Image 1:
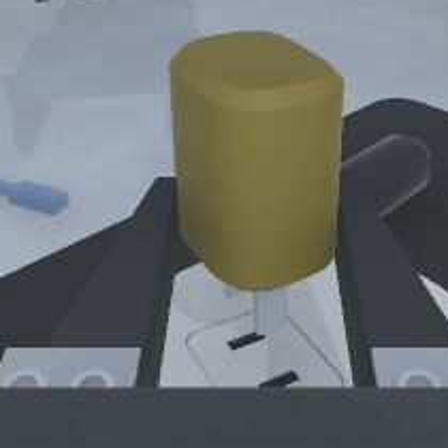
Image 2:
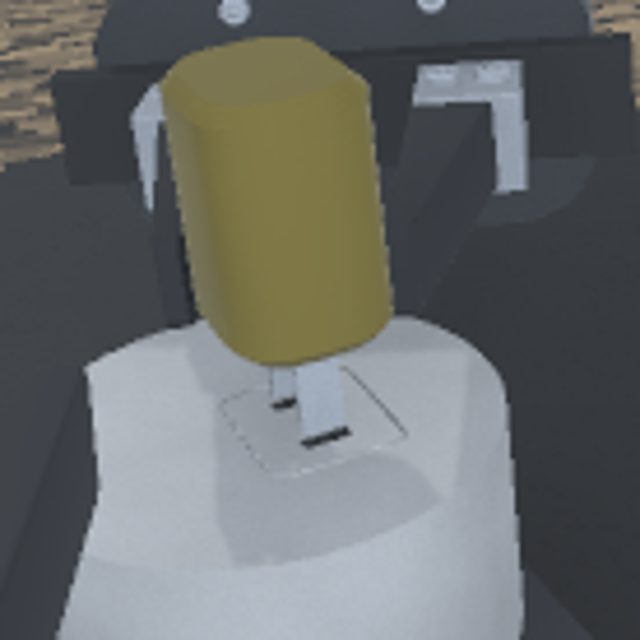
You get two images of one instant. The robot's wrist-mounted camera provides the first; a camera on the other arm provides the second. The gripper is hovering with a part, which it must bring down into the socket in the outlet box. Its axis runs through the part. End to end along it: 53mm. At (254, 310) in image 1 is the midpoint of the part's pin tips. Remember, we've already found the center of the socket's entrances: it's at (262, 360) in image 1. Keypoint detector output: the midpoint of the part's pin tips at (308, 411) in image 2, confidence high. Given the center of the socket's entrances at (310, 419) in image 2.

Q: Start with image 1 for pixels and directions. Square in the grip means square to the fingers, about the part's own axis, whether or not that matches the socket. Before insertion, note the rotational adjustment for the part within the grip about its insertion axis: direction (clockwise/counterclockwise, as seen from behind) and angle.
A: Clockwise, 29°
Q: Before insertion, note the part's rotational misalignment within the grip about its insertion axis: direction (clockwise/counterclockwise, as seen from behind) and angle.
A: Counterclockwise, 29°
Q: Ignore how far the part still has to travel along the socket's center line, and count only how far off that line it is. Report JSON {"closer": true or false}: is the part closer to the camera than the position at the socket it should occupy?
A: {"closer": false}
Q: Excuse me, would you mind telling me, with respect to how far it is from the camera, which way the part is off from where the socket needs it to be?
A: Too far from the camera
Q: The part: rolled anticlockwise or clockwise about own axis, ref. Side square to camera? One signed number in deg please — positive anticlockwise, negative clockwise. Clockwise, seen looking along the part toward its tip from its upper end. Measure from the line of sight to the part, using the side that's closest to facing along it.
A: +29
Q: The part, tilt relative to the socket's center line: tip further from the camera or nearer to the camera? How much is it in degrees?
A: 0°
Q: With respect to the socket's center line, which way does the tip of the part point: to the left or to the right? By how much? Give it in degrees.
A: 0°
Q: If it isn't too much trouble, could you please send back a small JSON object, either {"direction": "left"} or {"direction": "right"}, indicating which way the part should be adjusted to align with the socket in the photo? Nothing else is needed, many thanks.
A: {"direction": "right"}
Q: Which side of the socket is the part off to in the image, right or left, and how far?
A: Left, 1.5 mm
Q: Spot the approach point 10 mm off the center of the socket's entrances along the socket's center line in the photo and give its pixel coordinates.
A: (262, 318)
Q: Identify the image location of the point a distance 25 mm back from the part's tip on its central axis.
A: (254, 200)
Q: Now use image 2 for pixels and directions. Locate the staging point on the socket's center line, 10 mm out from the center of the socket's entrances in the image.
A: (302, 361)
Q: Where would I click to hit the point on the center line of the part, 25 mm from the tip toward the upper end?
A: (286, 257)
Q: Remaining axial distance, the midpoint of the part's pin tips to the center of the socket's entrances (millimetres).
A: 5.8 mm
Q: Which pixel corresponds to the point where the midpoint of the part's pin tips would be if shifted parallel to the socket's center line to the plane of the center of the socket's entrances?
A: (313, 445)
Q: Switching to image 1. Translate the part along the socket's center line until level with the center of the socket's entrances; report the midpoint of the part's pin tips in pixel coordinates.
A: (254, 333)
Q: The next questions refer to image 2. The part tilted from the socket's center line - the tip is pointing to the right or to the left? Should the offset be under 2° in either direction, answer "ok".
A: ok
